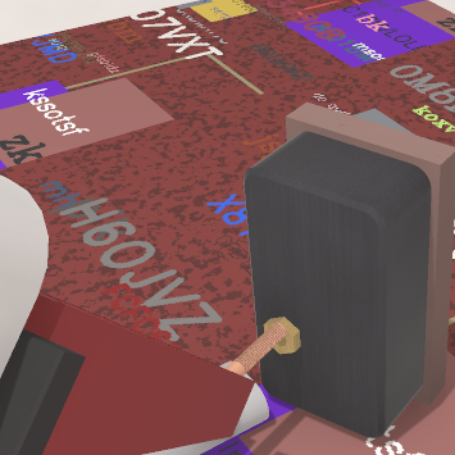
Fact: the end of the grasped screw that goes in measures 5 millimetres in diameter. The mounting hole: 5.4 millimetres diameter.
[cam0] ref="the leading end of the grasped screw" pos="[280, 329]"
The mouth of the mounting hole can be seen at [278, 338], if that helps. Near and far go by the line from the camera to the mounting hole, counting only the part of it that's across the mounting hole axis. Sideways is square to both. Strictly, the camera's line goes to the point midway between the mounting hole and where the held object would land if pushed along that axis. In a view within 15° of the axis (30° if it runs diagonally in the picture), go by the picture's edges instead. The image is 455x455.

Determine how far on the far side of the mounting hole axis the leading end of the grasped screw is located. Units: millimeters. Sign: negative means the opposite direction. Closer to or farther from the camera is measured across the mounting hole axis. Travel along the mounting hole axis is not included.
-4.0
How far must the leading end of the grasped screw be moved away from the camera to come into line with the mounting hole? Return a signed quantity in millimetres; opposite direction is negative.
4.0
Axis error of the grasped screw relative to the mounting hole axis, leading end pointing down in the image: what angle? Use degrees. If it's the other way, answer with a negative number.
0
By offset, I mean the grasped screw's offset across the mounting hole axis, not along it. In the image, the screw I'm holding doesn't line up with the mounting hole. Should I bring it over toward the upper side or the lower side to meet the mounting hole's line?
lower
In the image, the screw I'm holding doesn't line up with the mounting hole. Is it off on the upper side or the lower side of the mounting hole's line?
upper
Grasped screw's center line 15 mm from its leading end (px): [247, 359]
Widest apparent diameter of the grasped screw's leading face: 17 px
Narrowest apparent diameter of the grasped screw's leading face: 10 px
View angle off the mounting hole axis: 53°
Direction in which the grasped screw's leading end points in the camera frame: [0.48, -0.52, 0.70]
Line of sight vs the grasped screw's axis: 55°
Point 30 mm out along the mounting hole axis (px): [213, 400]
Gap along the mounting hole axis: 0.2 mm
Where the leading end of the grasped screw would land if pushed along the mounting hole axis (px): [280, 328]
